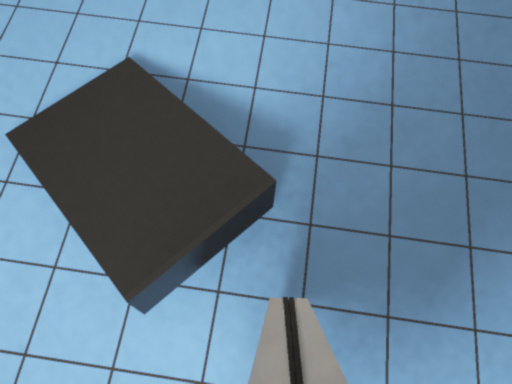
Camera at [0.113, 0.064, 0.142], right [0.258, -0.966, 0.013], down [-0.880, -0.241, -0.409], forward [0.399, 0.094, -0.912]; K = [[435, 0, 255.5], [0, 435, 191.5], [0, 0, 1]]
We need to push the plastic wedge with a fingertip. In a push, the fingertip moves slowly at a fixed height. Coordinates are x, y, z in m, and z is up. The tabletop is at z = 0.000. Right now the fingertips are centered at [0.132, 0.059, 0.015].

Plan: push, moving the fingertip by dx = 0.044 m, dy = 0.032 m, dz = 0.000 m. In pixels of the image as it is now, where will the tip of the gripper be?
[222, 162]

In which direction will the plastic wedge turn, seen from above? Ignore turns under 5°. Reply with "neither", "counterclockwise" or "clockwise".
counterclockwise

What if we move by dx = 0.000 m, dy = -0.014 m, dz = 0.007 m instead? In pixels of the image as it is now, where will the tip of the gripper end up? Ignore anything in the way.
[338, 329]
